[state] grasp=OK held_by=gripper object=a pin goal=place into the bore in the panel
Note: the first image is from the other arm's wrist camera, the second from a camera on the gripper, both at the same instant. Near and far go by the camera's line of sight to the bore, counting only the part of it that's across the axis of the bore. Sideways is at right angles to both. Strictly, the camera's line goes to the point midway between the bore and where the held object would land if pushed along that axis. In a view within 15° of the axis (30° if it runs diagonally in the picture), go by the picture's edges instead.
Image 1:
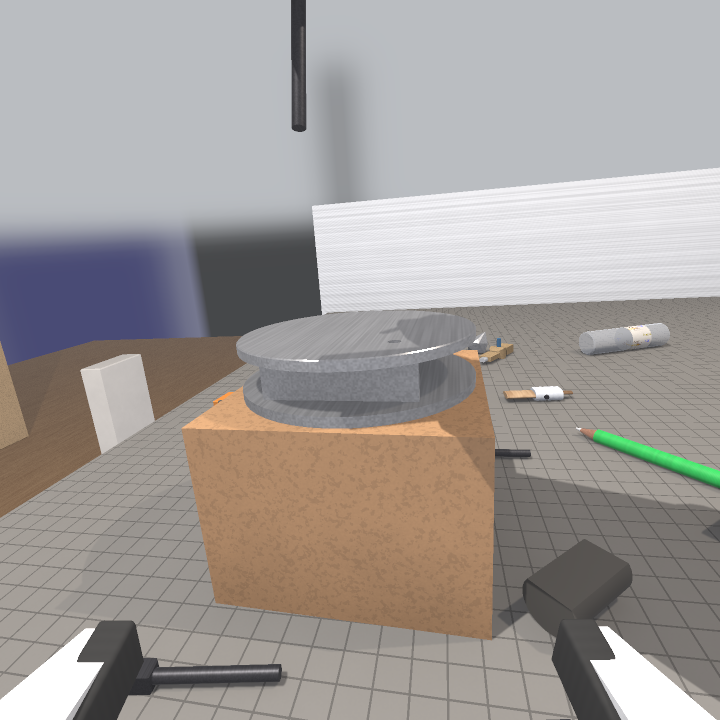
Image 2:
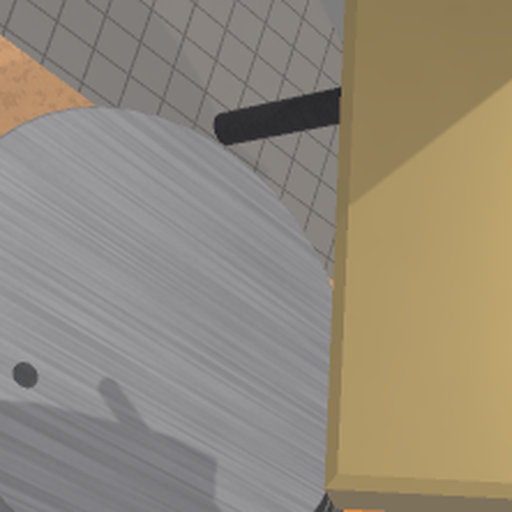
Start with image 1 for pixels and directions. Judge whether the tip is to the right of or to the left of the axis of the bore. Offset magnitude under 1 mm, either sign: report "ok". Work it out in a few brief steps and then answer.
Tip at (298, 128), bore at (394, 341)
Gap along the axis ≈ 64.4 mm
Pushed straight in, it lands at (320, 347)
Its miss has a component of 74.6 px to the left
Scale that way ≈ 3.06 px/mm
Offset = 74.6 / 3.06 = 24.4 mm
So: Left
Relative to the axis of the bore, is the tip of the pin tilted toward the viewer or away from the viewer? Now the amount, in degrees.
Toward, 12°
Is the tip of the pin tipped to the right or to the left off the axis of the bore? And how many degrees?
Left, 4°
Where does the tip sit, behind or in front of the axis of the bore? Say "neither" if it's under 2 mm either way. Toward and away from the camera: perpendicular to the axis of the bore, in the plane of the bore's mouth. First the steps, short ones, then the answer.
Image 1: tip at (298, 128), bore at (394, 341)
Image 2: tip at (225, 129), bore at (25, 375)
Let g be the gap along the axis, d the offset away from image 1's camera, and s the offset to the right in image 1
s ≈ -24.3 mm
In image 1 it looks 62.1 mm out along the axis: 0.97 g + 0.22 d + 0.02 s = 62.1
In image 2 it looks 39.5 mm out along the axis: 0.42 g + 0.74 d - 0.53 s = 39.5
Solving: g = 64.7 mm, d = -0.7 mm
So: neither
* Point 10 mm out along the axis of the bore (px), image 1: (393, 311)
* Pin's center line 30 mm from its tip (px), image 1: (298, 18)
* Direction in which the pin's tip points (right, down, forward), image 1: [0.00, 1.00, 0.05]
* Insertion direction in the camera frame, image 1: [0.07, 0.96, 0.26]
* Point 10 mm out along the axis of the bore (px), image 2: (48, 366)
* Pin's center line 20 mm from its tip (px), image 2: (331, 107)
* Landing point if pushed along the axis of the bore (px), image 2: (36, 241)
